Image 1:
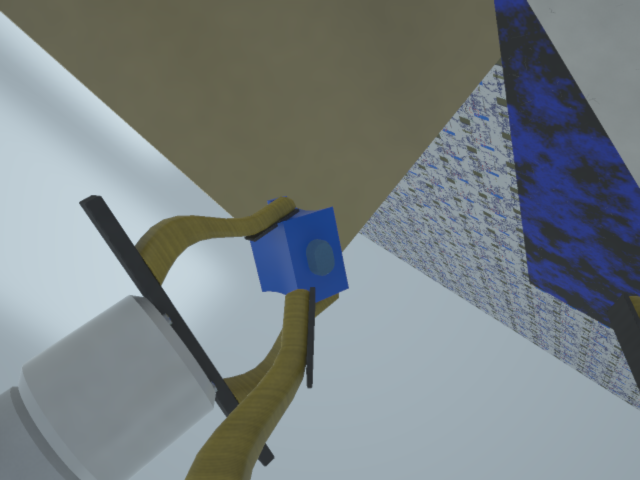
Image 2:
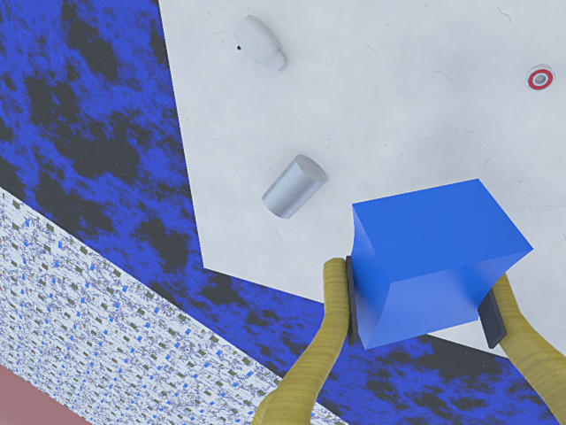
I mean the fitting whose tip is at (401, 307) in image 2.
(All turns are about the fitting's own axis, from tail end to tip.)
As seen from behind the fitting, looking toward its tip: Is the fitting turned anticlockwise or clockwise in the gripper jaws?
anticlockwise
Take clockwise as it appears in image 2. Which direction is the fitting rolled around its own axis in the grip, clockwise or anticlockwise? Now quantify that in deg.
16 degrees anticlockwise
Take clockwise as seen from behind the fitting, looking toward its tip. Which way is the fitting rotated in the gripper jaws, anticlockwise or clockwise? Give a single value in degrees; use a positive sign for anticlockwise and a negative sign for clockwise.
+16
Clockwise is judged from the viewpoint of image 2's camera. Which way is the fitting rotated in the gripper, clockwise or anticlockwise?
anticlockwise
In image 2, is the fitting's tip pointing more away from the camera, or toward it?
away
